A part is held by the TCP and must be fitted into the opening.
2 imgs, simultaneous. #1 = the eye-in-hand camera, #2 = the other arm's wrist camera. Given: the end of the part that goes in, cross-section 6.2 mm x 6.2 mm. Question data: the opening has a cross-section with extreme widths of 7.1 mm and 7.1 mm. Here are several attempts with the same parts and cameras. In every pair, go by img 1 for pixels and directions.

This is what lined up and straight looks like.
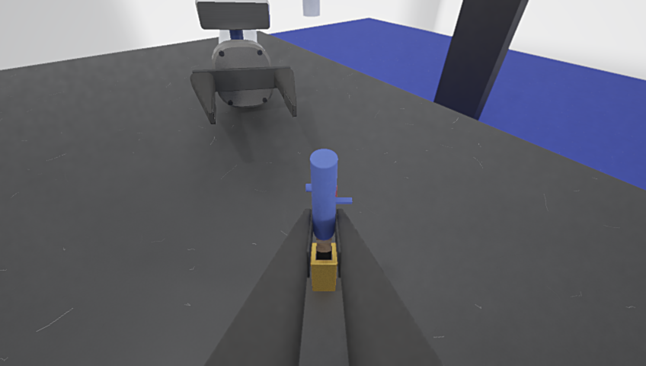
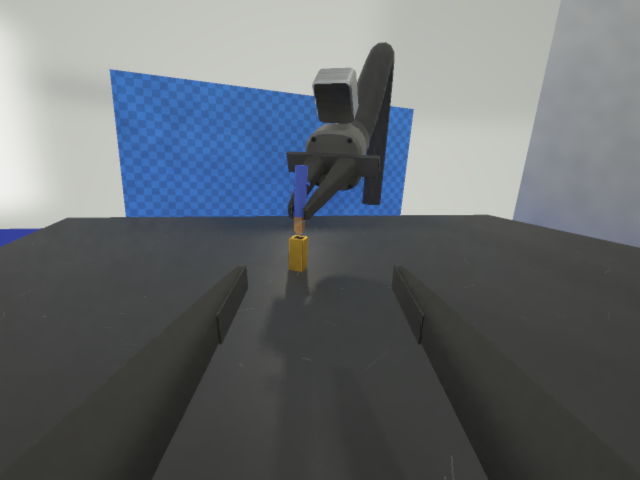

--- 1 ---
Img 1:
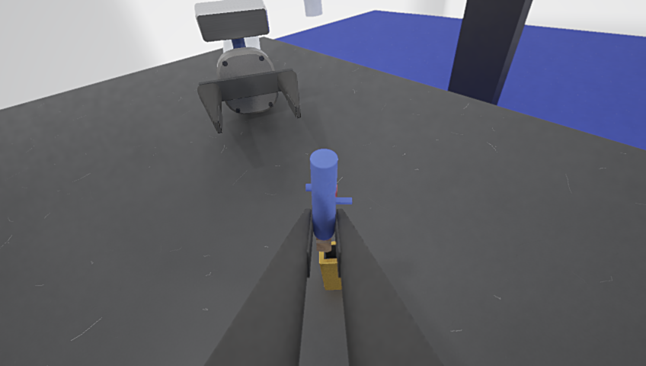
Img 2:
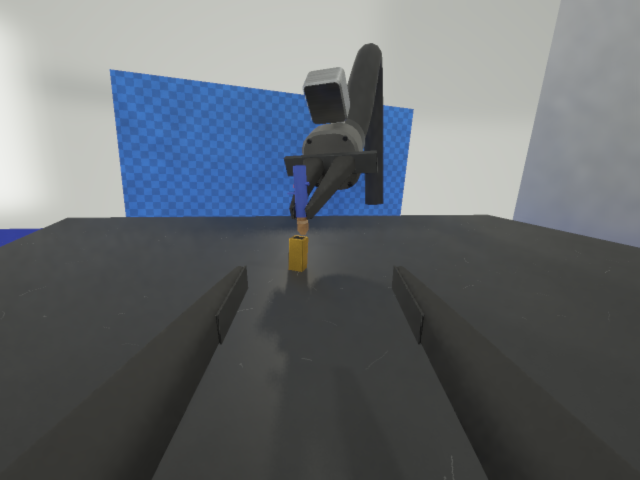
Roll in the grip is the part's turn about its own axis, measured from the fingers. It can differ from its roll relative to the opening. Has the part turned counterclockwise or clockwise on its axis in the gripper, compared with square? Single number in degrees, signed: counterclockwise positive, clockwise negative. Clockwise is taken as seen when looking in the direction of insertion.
-1
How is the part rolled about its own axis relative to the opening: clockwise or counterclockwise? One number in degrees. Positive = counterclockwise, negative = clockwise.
-1
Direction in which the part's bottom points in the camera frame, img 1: [0.00, 0.75, 0.67]

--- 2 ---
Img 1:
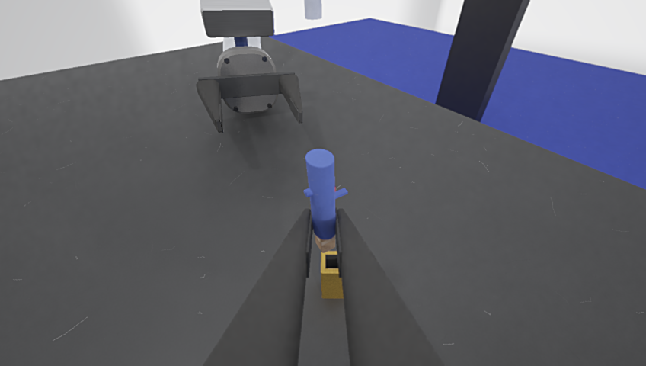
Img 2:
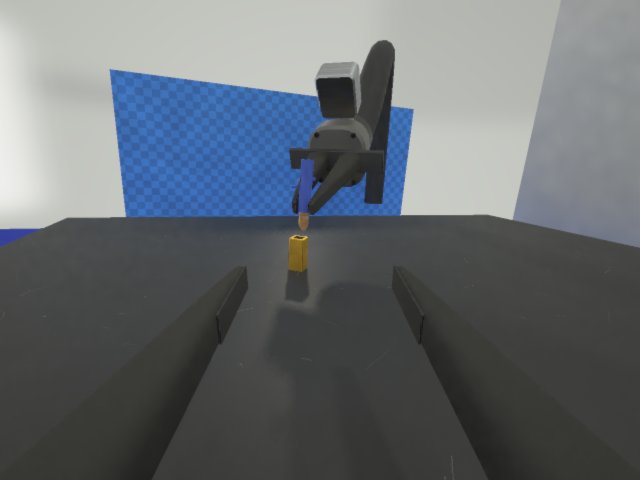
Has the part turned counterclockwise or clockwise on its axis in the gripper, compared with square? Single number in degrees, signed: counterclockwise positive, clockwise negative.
29
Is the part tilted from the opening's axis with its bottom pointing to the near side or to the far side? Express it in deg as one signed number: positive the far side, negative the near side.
0
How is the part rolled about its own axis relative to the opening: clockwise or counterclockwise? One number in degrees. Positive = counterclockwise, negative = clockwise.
29
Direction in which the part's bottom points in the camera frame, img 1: [0.04, 0.75, 0.66]

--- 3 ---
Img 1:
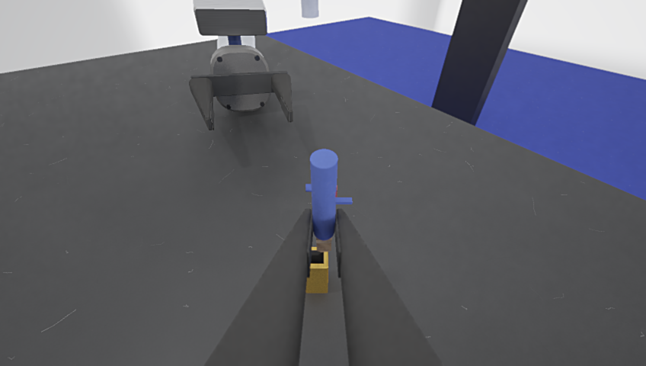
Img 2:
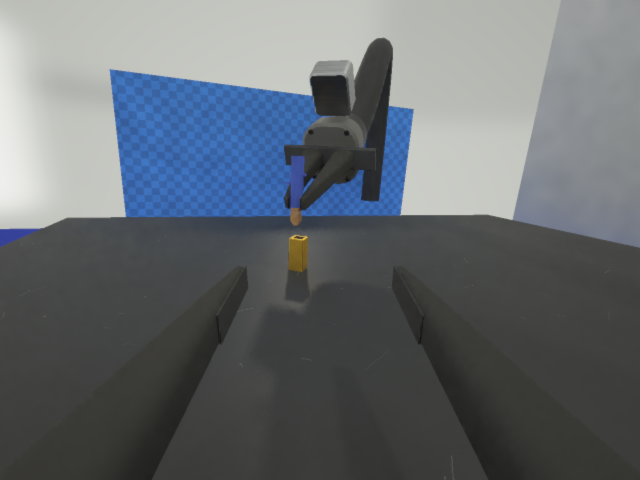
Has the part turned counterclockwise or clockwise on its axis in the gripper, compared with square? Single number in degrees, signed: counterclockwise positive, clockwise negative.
0
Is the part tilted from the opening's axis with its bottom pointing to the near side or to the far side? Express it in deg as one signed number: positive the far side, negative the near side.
0
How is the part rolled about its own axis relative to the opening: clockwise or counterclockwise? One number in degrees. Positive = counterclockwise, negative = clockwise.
0
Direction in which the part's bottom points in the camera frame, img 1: [0.00, 0.74, 0.67]
